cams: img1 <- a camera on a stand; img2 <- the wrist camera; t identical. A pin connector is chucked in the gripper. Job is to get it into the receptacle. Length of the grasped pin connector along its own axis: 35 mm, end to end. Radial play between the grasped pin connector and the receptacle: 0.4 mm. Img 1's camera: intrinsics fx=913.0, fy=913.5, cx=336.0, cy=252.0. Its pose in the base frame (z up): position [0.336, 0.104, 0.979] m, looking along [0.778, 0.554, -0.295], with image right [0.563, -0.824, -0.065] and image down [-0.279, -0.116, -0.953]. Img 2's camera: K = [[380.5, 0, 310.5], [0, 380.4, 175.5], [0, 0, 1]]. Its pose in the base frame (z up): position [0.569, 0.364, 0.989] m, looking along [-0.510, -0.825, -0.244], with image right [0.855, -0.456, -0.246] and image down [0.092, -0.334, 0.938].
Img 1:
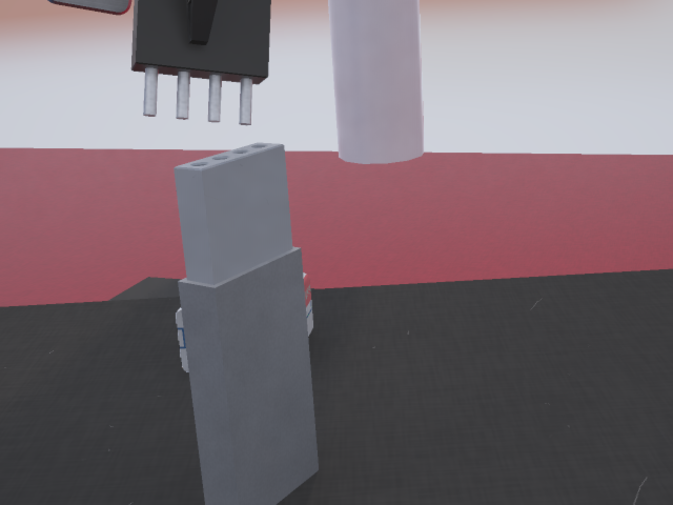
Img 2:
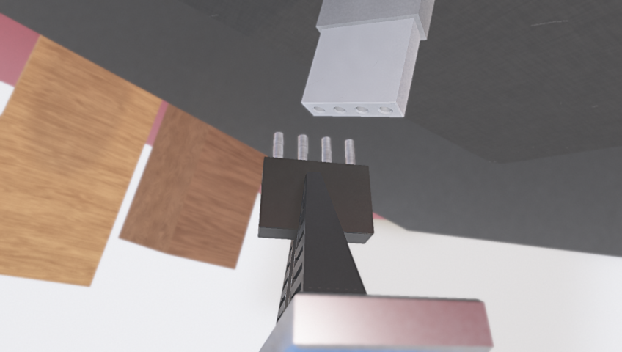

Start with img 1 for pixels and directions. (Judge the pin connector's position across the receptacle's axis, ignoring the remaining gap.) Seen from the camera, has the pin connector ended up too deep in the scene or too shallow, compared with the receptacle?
Too shallow
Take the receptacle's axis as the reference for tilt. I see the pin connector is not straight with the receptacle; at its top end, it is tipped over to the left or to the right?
It is tipped to the right.
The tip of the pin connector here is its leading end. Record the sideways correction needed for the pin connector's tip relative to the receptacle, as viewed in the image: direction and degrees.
Right, 8°
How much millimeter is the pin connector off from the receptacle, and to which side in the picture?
7.4 mm to the left
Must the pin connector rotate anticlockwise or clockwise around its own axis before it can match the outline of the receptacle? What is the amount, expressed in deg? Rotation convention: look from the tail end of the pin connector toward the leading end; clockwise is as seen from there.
Anticlockwise, 36°
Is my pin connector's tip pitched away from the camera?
No.
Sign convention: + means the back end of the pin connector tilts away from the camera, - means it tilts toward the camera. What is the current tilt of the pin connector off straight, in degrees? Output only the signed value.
+19
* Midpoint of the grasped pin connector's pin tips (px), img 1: [198, 120]
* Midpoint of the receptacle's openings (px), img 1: [231, 154]
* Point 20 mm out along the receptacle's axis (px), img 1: [223, 77]
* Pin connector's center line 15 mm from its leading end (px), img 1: [200, 60]
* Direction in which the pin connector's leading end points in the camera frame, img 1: [-0.03, 1.00, -0.04]
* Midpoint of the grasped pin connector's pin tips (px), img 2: [314, 138]
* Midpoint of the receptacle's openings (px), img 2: [350, 110]
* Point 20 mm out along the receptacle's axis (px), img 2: [336, 166]
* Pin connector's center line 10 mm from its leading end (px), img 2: [314, 163]
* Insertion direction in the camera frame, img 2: [0.25, -0.94, 0.24]
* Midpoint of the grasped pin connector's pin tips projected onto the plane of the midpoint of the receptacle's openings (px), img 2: [322, 109]
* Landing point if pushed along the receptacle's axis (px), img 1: [202, 162]
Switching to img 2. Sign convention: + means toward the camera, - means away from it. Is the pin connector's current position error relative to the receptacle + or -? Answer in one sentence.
The error is -.
